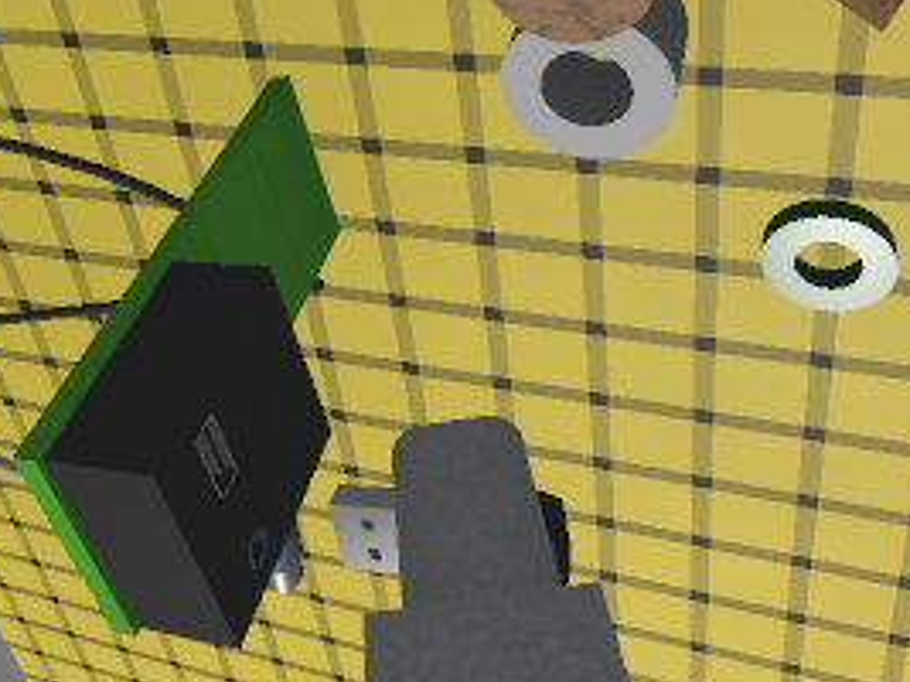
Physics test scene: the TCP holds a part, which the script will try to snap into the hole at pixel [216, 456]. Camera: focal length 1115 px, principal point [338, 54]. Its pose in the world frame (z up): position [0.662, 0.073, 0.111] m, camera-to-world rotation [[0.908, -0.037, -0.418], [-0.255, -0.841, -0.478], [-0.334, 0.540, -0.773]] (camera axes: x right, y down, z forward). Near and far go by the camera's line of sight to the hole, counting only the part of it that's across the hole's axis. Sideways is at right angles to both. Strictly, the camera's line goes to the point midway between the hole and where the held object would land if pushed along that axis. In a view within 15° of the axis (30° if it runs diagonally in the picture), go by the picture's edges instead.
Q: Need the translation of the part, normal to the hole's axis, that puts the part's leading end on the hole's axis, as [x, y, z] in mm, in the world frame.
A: [0.0, 9.0, -2.7]
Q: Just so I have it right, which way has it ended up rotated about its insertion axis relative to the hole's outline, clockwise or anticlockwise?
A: Clockwise
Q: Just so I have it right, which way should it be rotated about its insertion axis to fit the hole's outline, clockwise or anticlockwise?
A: Anticlockwise
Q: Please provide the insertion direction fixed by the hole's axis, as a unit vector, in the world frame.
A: [-1.00, 0.00, 0.00]
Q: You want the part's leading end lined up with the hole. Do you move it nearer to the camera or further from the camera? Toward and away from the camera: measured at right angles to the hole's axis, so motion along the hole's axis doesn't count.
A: nearer
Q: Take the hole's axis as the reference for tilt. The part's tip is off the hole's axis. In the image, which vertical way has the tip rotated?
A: Down
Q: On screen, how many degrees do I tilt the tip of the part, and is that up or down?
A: 3°, up
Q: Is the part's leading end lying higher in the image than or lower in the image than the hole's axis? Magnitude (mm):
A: lower, 7 mm
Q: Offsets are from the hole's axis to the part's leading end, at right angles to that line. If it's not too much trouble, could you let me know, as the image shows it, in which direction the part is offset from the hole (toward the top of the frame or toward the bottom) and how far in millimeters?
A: Toward the bottom of the frame, 7 mm
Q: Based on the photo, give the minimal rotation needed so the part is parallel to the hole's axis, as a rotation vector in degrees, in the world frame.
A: [0, -4, -1]
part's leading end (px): [340, 526]
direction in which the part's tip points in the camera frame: [-0.92, 0.09, 0.38]
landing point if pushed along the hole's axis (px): [227, 508]
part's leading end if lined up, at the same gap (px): [331, 471]
